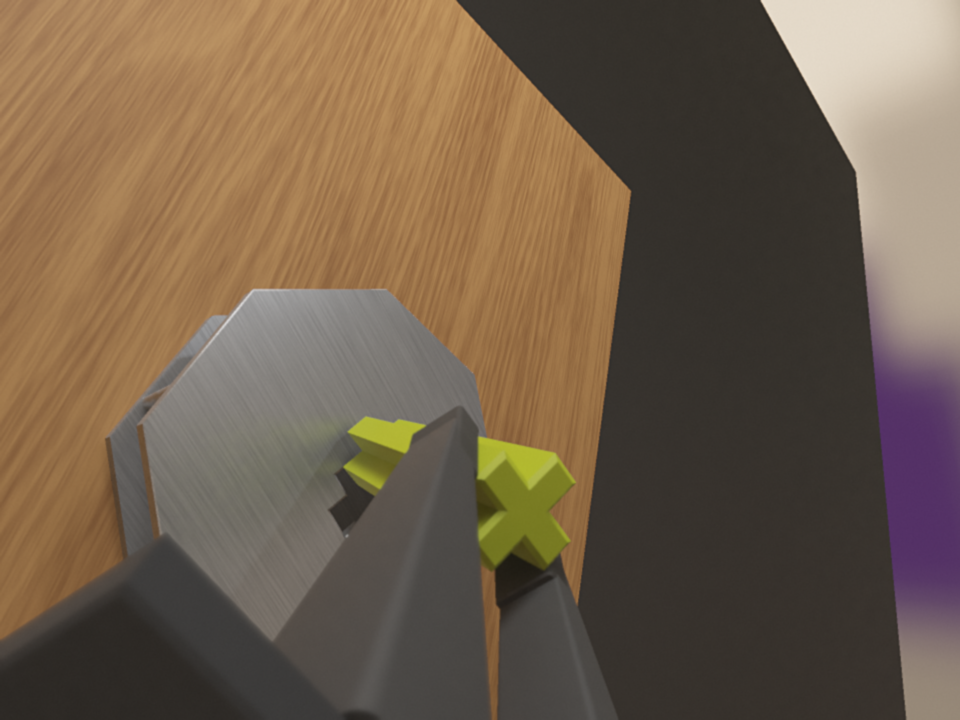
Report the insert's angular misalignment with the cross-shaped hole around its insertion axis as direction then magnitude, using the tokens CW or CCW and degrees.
CCW 8.3
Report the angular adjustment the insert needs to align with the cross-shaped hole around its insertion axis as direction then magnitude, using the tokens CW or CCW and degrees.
CW 8.3
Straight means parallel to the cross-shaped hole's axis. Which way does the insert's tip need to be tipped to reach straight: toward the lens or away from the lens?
Toward the lens, by 18.3°.
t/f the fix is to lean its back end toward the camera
false
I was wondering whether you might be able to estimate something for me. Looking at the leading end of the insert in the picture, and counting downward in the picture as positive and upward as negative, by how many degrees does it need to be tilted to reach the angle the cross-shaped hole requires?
+10.1°
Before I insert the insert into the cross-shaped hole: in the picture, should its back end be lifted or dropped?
Lifted
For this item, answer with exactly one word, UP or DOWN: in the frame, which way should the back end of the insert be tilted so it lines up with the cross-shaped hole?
UP
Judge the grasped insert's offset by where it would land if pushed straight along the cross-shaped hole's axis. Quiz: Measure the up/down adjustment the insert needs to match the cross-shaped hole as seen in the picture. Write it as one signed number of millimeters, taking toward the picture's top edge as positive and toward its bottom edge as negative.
-17.5 mm
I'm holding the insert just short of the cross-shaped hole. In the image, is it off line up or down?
up
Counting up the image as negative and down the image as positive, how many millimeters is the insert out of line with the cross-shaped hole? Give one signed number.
-17.5 mm
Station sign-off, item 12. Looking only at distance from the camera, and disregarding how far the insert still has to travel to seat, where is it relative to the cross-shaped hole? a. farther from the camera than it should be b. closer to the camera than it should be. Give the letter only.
a
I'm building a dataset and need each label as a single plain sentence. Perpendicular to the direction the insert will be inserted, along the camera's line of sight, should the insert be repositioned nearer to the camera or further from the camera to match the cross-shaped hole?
It should be repositioned nearer to the camera.
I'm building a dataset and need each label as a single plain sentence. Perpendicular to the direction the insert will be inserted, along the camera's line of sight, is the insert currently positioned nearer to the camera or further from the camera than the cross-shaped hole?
It is positioned further from the camera.
